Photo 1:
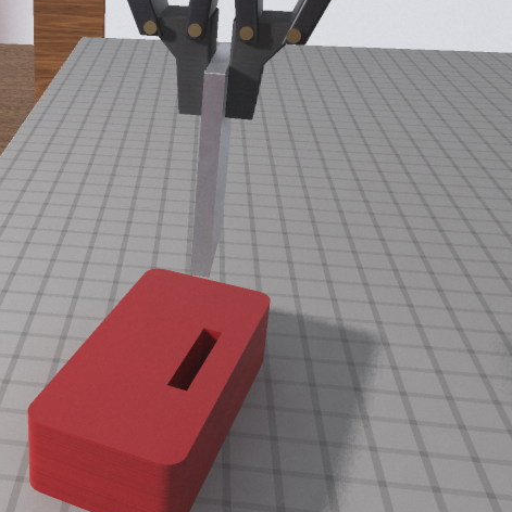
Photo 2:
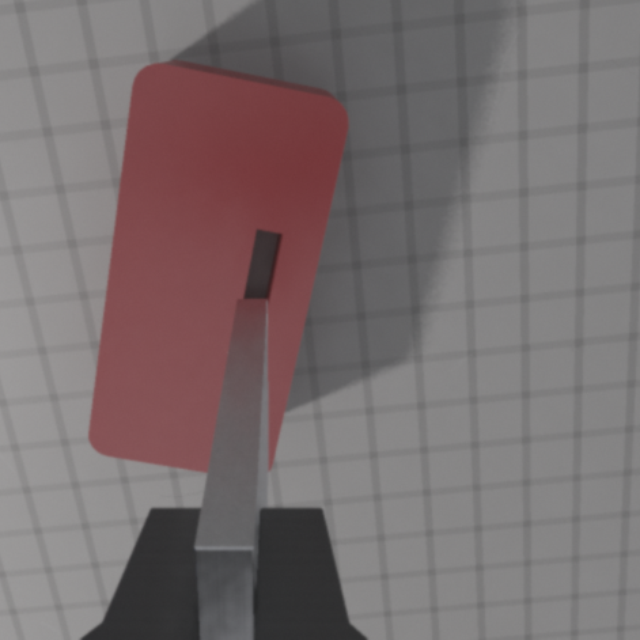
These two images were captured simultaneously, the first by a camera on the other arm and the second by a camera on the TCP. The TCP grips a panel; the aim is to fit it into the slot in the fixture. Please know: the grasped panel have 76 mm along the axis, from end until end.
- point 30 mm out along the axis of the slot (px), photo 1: [200, 295]
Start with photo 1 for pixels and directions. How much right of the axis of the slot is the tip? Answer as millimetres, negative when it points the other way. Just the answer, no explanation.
1.2
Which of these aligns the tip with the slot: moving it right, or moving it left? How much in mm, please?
left, 1.2 mm
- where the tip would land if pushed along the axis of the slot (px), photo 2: [260, 302]
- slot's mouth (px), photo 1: [195, 357]
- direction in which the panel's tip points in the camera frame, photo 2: [0.00, -0.29, 0.96]
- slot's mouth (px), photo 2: [256, 300]
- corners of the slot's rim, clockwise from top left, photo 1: [204, 328], [222, 332], [186, 391], [166, 385]
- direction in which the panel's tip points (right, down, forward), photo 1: [0.00, 0.91, 0.41]
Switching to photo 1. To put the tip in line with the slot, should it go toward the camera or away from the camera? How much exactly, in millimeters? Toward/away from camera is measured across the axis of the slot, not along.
away, 0.7 mm
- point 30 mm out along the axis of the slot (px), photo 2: [252, 343]
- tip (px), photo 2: [253, 385]
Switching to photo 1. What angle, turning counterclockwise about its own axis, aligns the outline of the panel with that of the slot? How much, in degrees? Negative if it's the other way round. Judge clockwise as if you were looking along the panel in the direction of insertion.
-11
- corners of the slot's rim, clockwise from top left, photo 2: [256, 228], [283, 233], [255, 367], [230, 363]
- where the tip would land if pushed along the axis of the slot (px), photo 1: [198, 358]
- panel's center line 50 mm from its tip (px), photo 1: [216, 127]
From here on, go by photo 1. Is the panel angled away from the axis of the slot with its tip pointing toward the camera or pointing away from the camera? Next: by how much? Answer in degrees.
0 deg
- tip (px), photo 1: [207, 249]
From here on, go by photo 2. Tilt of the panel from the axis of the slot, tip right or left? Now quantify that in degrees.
0 deg
